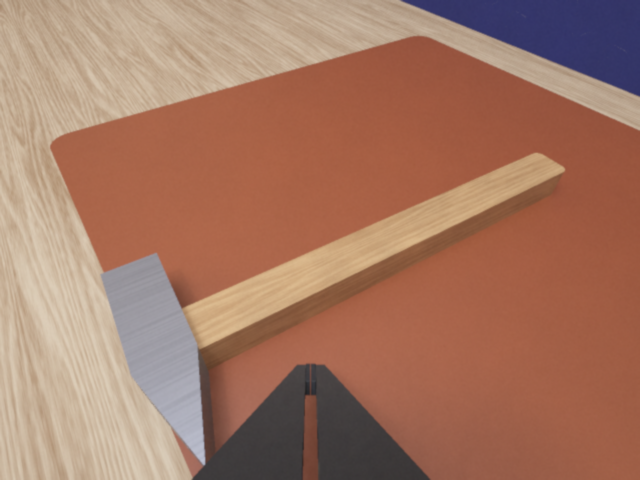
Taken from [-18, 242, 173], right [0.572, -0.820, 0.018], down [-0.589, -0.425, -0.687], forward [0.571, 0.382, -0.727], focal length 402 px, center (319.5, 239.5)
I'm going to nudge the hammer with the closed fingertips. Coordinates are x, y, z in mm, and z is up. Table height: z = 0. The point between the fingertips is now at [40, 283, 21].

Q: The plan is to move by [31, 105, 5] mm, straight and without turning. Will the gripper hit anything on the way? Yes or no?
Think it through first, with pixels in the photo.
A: Path of the gripper's tip: [310, 369] to [183, 212]
Height above the table: 21 mm to 26 mm
Nothing is in the way.
Answer: No
